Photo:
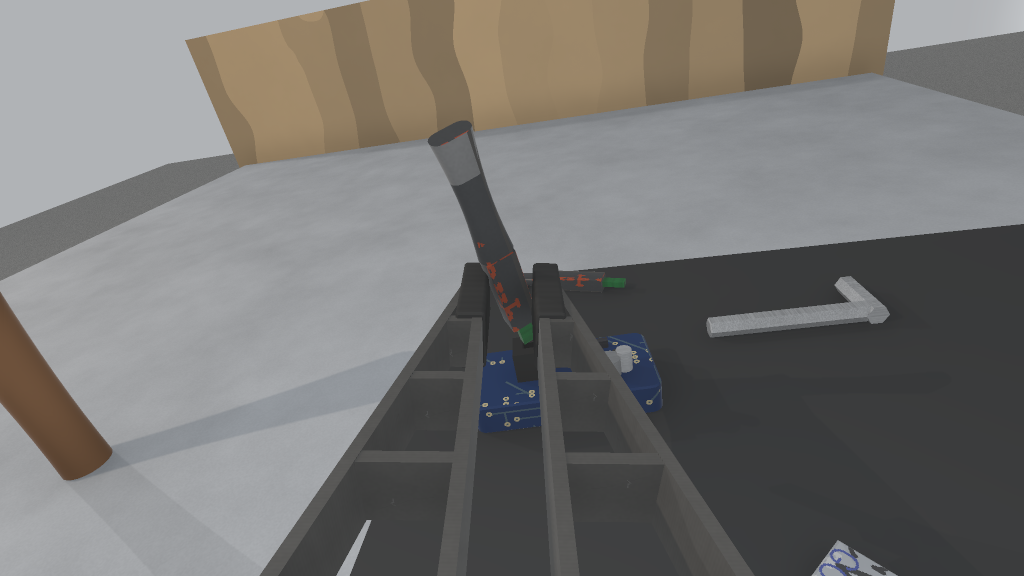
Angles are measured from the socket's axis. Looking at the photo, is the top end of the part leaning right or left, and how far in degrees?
Left, 6°

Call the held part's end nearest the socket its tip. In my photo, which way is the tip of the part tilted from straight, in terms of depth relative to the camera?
Away from the camera

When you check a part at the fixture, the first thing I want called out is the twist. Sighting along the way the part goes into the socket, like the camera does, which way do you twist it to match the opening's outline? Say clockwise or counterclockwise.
clockwise

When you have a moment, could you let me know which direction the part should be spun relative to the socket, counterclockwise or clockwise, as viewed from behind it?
Clockwise

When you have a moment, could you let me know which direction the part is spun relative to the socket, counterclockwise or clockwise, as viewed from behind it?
Counterclockwise

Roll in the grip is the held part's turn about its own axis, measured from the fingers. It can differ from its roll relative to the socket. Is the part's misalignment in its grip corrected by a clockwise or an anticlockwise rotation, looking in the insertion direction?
Clockwise

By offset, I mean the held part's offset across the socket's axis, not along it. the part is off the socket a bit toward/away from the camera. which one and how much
toward, 12.7 mm
